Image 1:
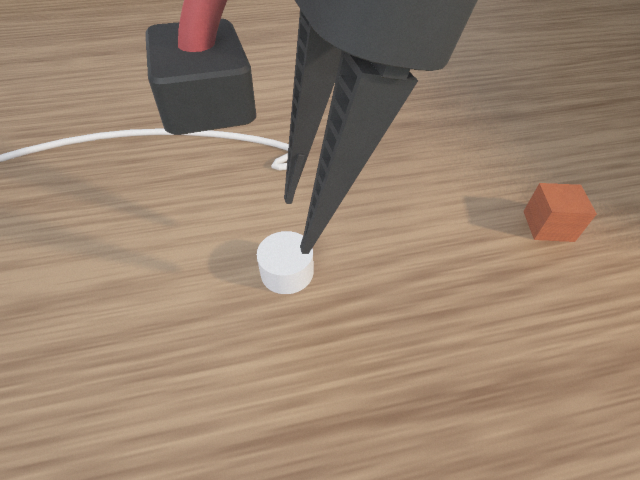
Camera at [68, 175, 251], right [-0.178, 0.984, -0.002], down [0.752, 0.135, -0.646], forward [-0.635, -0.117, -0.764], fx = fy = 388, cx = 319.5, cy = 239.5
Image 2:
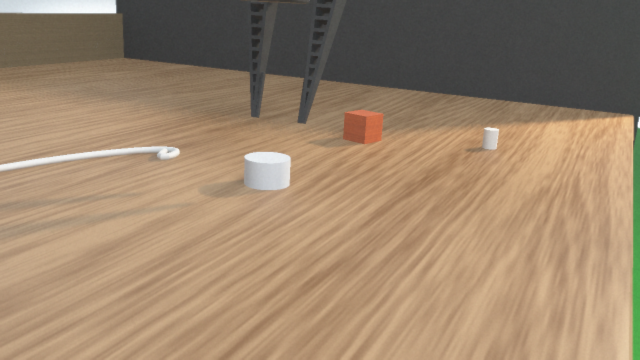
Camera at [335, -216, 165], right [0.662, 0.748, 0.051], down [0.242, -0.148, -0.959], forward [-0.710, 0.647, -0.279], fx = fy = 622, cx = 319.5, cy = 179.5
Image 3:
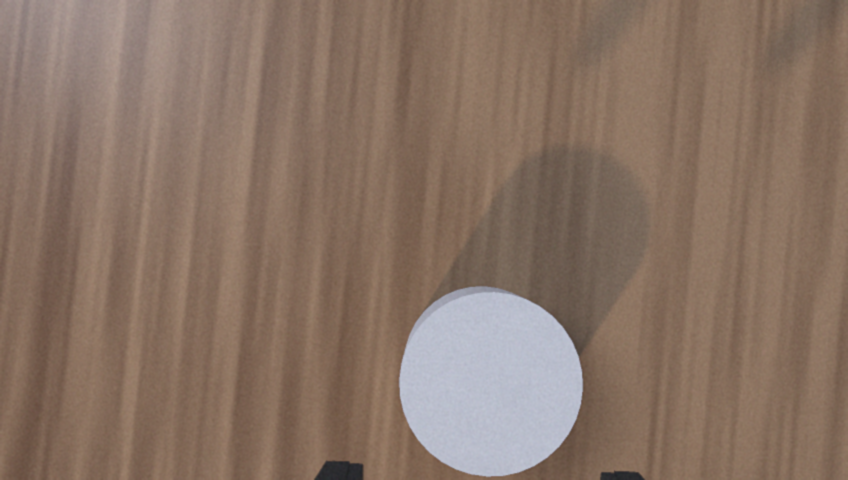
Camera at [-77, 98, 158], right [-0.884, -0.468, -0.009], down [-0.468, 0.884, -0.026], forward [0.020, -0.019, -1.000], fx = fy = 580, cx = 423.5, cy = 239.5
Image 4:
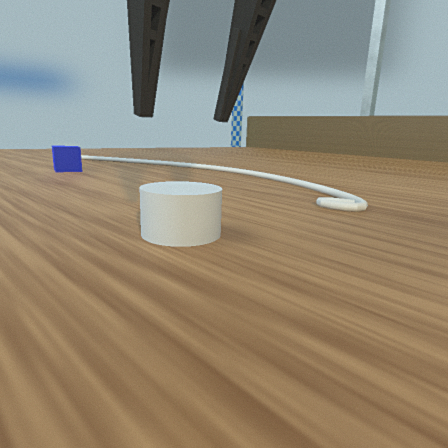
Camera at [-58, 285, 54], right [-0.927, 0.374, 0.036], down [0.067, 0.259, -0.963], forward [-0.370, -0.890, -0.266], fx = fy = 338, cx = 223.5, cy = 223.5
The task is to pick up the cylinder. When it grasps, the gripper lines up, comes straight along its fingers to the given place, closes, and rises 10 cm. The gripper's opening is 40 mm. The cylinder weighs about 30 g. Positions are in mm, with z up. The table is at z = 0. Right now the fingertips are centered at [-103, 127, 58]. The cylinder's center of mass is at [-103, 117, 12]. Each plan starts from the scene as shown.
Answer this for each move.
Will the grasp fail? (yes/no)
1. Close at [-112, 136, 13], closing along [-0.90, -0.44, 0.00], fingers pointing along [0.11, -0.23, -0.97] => yes
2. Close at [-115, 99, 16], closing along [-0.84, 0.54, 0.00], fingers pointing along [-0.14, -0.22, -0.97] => yes
